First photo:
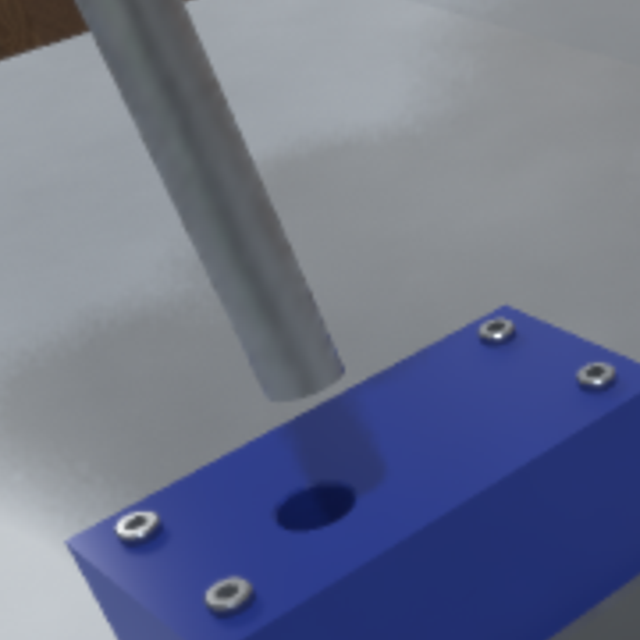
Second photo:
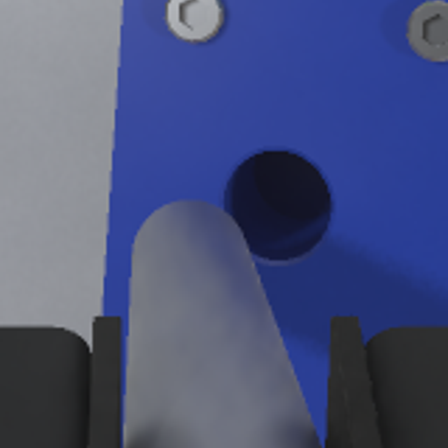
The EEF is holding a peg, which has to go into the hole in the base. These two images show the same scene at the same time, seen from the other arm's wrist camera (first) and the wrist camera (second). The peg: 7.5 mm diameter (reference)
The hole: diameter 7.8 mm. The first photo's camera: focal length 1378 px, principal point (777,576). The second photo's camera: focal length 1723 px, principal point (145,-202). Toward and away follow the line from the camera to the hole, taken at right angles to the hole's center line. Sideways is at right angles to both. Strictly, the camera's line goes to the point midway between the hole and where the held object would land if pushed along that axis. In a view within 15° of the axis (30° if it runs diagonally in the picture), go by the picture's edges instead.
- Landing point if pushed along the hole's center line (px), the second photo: (219,224)
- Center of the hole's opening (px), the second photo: (276,206)
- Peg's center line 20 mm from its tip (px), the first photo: (208,171)
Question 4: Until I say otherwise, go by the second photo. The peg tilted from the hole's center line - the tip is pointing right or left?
Left
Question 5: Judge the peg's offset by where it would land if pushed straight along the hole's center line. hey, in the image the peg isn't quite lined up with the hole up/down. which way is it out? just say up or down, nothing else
down
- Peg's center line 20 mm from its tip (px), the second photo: (200,322)
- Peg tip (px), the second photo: (190,258)
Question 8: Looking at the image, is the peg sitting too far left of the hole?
Yes
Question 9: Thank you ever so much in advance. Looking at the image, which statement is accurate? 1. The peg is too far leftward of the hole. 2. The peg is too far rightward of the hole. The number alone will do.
1
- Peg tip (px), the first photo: (305,382)
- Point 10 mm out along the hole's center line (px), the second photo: (262,226)
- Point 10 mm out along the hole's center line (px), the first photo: (283,421)
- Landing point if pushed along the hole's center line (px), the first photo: (352,511)
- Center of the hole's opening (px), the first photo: (315,505)
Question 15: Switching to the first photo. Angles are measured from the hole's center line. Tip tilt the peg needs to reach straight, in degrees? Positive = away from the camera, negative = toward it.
+8.6°
